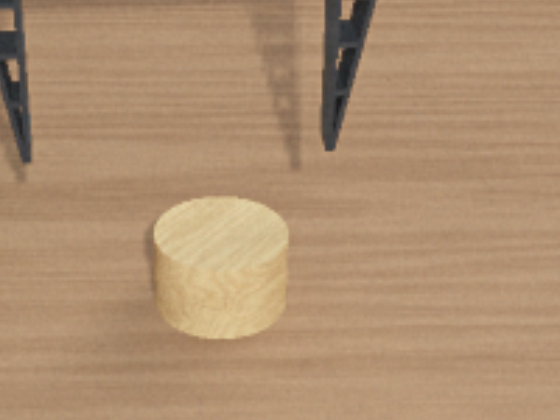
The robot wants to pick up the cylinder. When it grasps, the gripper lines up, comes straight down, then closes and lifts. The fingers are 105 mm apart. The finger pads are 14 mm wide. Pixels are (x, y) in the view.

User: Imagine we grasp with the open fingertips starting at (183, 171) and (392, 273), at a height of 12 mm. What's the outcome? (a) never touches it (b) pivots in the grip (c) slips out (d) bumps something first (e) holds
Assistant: a
